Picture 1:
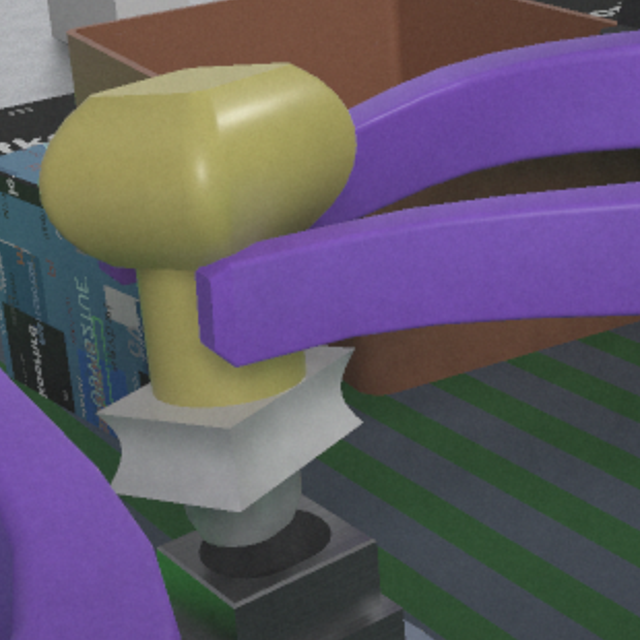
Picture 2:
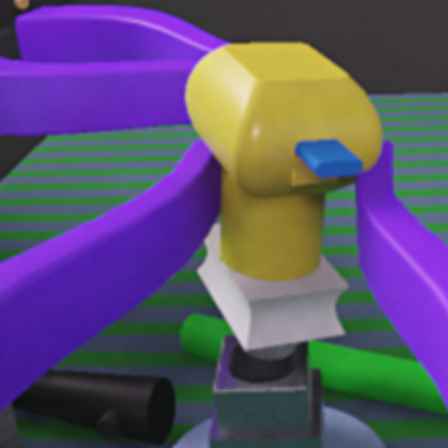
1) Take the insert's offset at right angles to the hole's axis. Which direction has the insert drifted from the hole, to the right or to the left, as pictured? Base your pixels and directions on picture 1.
It has drifted to the left.

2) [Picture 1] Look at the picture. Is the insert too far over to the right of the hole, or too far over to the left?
left

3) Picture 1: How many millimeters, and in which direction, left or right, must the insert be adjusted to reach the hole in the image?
2 mm, right

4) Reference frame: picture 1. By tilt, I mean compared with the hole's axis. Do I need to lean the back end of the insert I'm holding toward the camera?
Yes.

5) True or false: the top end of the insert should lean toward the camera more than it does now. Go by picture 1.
True

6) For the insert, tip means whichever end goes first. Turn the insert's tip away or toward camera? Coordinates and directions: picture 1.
away

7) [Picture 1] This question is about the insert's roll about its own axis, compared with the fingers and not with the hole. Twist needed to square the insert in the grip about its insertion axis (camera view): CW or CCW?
CW

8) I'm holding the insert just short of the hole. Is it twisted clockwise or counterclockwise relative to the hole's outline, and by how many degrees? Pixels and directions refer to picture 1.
Counterclockwise, 23 degrees.

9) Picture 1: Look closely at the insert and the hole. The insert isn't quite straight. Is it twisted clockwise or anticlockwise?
anticlockwise
